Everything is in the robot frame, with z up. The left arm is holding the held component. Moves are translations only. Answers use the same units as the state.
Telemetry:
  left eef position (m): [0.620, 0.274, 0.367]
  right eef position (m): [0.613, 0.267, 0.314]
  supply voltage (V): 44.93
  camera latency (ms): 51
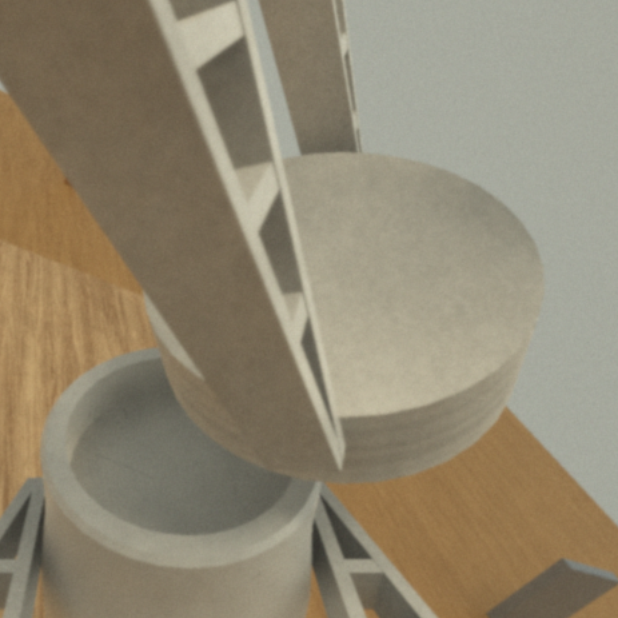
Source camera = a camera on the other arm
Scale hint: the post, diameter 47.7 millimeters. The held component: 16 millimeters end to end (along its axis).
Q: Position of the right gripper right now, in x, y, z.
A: [0.613, 0.267, 0.314]
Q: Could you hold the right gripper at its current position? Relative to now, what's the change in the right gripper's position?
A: [0.000, 0.000, 0.000]
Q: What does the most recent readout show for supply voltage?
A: 44.93 V
